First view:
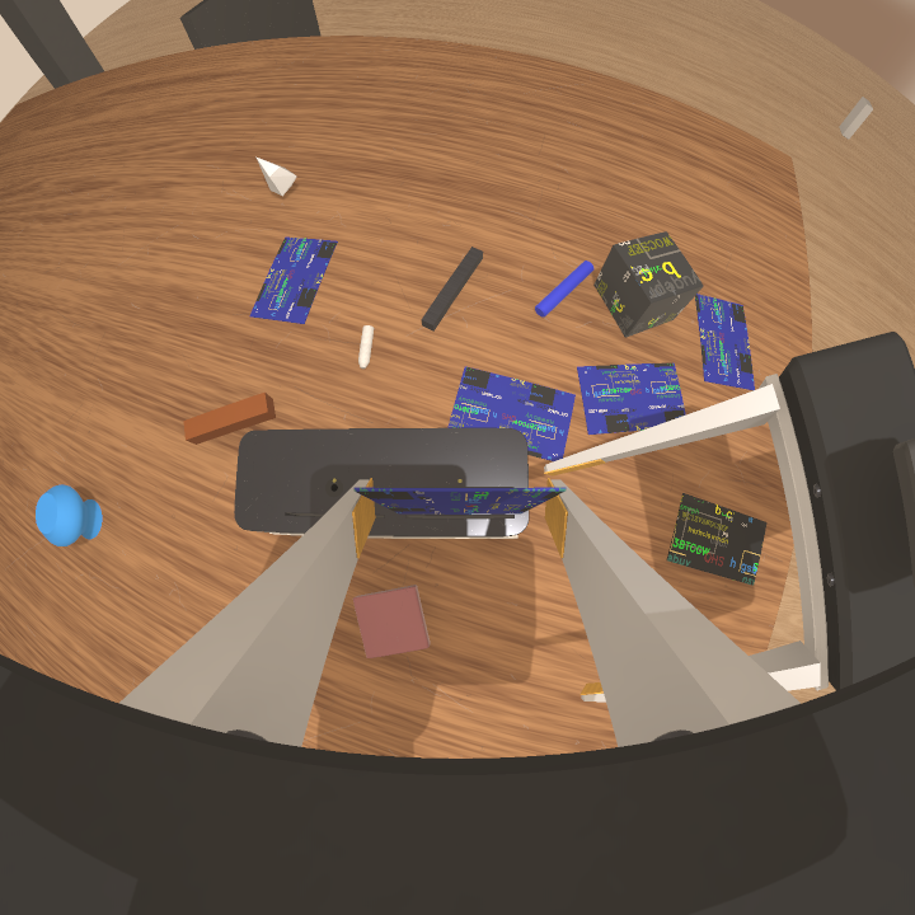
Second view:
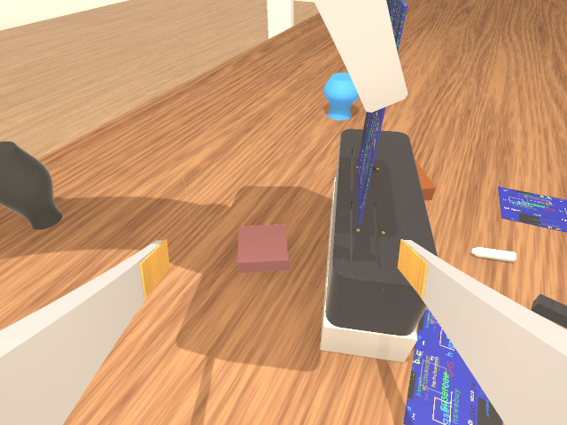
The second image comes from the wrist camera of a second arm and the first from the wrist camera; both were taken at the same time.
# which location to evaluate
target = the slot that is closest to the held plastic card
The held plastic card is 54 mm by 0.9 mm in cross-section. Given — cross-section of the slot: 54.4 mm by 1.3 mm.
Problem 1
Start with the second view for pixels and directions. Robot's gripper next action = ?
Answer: It's lined up and straight, so guide it straight in.
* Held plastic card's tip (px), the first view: (460, 513)
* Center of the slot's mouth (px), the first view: (460, 516)
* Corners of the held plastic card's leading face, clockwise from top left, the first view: (401, 512), (518, 512), (518, 514), (401, 514)
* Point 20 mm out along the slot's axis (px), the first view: (460, 514)
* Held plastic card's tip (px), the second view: (358, 189)
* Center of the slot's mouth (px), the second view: (351, 229)
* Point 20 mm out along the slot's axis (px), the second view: (356, 204)
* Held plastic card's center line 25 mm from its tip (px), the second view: (366, 147)
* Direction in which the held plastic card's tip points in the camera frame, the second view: [0.02, 0.72, 0.70]
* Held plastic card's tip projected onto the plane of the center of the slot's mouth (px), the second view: (351, 229)
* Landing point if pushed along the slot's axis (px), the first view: (460, 517)
